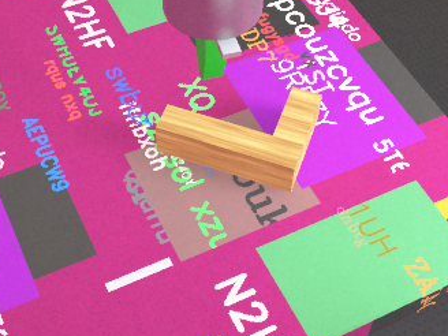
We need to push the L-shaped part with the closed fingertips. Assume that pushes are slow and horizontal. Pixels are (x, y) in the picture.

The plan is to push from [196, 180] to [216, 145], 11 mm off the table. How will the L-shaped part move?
It slides, and turns clockwise by about 20° (seen from above).
